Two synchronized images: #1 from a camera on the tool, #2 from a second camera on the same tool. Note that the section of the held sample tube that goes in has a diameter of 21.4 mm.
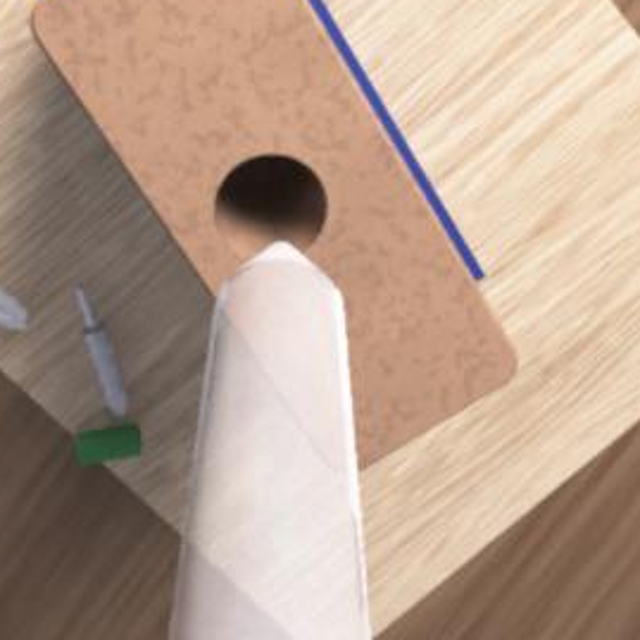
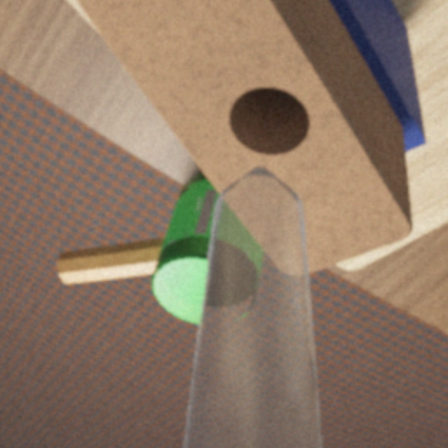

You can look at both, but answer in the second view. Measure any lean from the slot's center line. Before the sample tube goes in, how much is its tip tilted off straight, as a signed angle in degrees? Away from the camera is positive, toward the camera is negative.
+9°
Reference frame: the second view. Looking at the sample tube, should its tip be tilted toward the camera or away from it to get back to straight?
toward
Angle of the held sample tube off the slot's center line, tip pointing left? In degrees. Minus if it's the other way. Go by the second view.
5
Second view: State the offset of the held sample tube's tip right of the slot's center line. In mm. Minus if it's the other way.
0.4
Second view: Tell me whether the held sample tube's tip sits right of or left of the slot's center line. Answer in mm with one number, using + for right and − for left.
0.4
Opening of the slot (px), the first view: [271, 209]
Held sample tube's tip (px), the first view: [280, 254]
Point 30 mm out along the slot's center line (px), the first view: [284, 265]
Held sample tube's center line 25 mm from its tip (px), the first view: [278, 335]
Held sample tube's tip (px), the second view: [260, 175]
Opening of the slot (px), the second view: [269, 122]
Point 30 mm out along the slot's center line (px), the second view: [256, 185]
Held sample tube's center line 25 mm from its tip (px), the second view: [258, 228]
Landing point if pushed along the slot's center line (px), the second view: [270, 122]
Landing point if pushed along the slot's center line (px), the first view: [269, 208]
